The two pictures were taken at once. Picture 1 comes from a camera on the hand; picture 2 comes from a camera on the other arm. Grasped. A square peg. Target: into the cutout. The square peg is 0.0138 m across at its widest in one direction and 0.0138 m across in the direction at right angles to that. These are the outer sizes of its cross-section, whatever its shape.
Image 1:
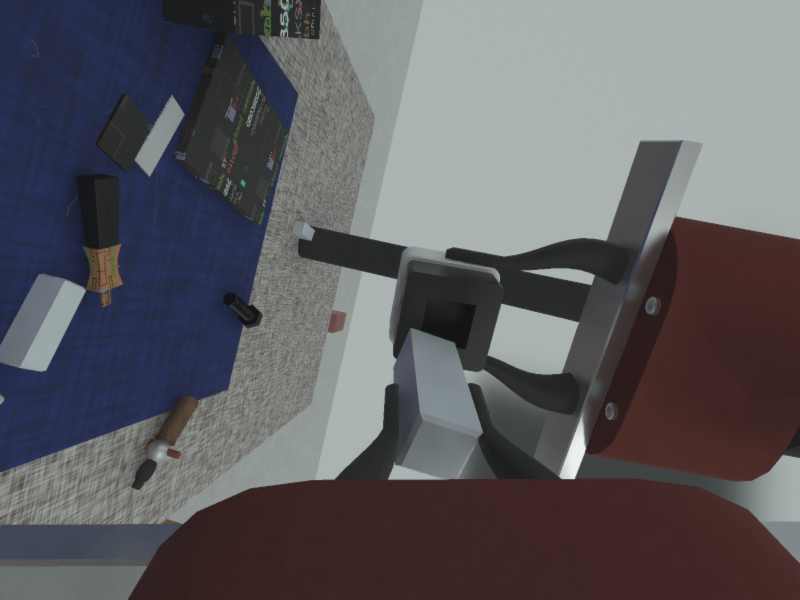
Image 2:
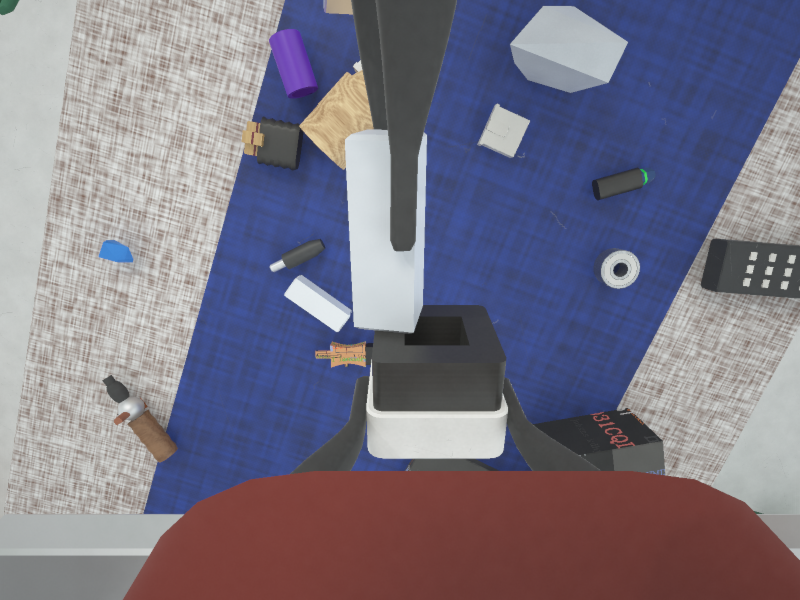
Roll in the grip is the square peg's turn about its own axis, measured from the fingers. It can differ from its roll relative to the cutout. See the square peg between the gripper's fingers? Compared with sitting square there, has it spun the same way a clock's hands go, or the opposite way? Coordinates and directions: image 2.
It has spun the same way as a clock's hands, by 21.5°.

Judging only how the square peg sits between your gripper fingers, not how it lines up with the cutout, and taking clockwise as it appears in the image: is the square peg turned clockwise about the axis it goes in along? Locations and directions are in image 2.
Yes

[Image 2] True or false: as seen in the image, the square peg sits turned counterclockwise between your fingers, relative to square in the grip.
False

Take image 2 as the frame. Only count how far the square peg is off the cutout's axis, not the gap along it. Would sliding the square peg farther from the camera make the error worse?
Yes

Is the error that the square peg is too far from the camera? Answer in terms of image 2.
Yes

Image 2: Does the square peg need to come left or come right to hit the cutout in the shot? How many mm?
Right, 11 mm

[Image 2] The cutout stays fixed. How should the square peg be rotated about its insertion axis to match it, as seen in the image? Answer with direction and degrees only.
counterclockwise 11.4 degrees

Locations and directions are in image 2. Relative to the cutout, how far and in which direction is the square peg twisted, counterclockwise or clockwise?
It's twisted 11.4° clockwise.
